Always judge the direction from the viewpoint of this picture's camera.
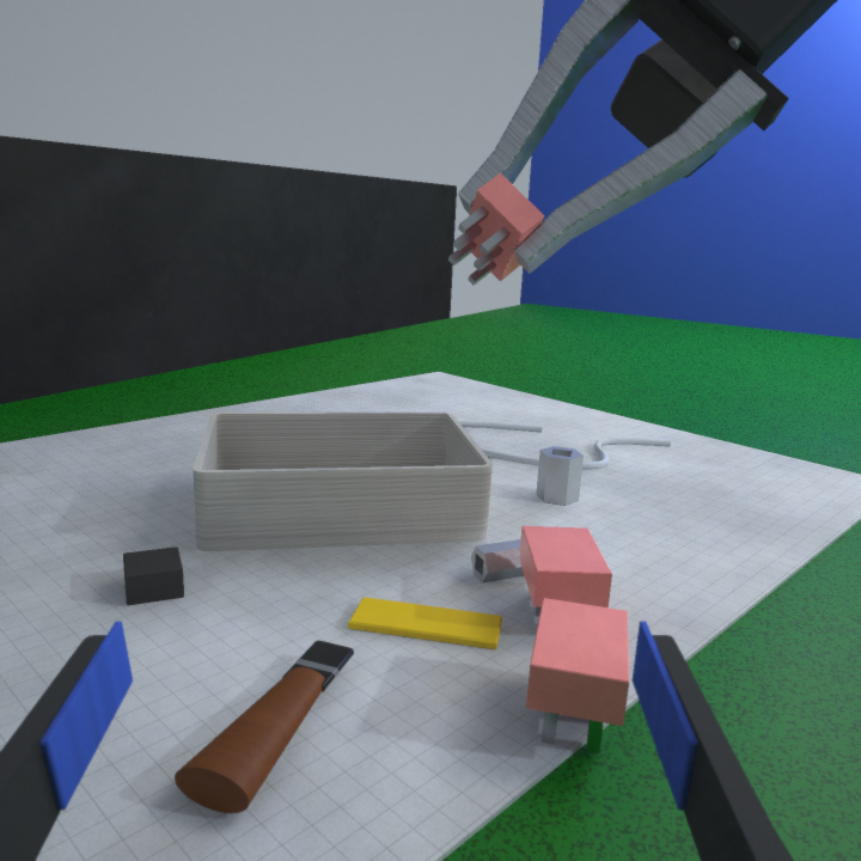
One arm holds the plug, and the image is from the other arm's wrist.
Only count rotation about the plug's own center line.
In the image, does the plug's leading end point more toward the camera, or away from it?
toward
